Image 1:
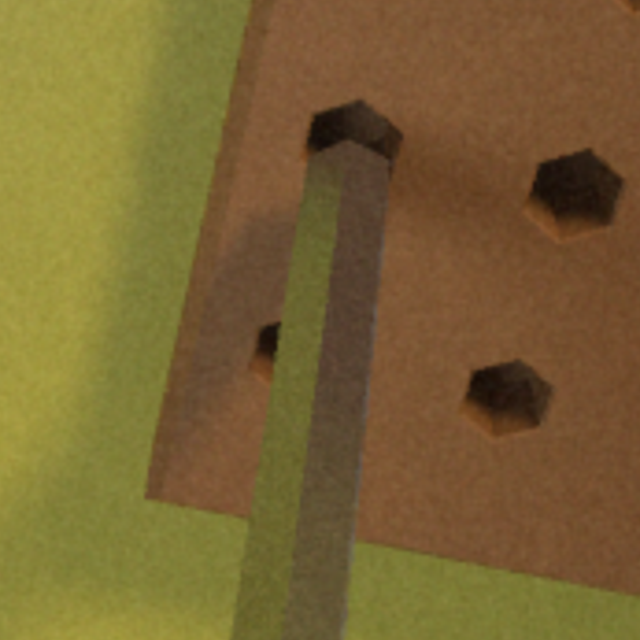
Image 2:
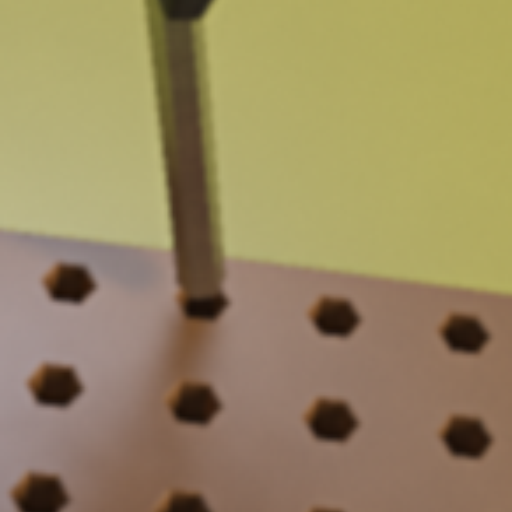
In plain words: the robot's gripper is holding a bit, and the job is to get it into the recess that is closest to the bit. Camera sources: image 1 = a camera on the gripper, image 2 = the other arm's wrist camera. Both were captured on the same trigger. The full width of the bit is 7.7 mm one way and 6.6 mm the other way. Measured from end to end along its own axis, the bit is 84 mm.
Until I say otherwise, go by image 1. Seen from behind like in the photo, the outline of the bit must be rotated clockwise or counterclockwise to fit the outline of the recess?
clockwise
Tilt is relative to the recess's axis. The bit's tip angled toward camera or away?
toward
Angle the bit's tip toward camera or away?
away
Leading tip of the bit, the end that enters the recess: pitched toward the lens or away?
Toward the lens
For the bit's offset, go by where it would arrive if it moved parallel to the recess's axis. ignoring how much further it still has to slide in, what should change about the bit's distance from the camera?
make it closer
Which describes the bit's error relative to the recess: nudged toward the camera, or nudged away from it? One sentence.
It's nudged away from the camera.
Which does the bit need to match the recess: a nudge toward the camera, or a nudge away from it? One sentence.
It needs a nudge toward the camera.
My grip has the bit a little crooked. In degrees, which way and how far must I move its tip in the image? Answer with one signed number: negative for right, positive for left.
5°
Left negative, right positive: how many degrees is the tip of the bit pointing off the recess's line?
5°
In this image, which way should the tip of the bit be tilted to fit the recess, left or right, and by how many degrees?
Left, 5 degrees
